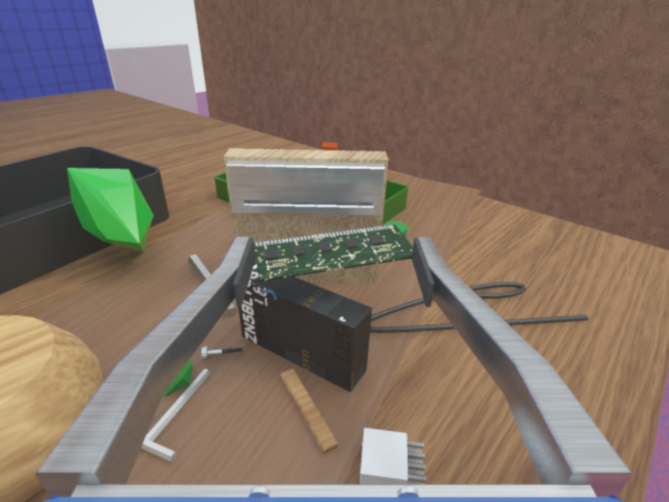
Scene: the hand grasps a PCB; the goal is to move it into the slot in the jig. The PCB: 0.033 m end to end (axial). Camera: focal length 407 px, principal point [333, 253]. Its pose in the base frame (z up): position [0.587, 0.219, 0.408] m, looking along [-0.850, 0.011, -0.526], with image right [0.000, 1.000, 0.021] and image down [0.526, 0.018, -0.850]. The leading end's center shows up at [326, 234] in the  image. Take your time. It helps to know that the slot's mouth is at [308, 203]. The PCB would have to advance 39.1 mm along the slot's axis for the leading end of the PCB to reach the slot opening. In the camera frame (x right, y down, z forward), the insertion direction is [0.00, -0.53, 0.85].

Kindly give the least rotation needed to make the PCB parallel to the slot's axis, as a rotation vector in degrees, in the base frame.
[0, -1, -15]
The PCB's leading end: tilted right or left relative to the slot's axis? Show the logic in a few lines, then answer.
Leading end at [326, 234]
30 mm back along its center line: [341, 264]
If it were straight, that would be at [325, 264]
The difference has a component of 15.6 px right
At about 2.03 px/mm, that's 15.6 / 2.03 = 7.7 mm
Its tail end leans asin(7.7 / 30) = 15° that way, so its leading end points left
Answer: Left
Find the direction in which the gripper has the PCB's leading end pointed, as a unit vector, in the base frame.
[-0.97, -0.26, 0.02]
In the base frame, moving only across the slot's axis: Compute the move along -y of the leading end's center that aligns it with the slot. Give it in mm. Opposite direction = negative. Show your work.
Move right ≈ -11.9 mm, along [0.00, 1.00, -0.07]
Move to the far side ≈ 0.7 mm, along [0.00, -0.07, -1.00]
y: -11.9 × 1.0 + 0.7 × -0.07 = -11.9 mm
Answer: 11.9
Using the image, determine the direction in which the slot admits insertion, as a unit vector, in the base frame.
[-1.00, 0.00, 0.00]
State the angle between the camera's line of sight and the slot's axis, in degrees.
25
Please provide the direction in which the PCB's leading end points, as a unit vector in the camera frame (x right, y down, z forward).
[-0.25, -0.53, 0.81]
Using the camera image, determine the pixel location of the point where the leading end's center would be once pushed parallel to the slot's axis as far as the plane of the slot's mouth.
[327, 204]
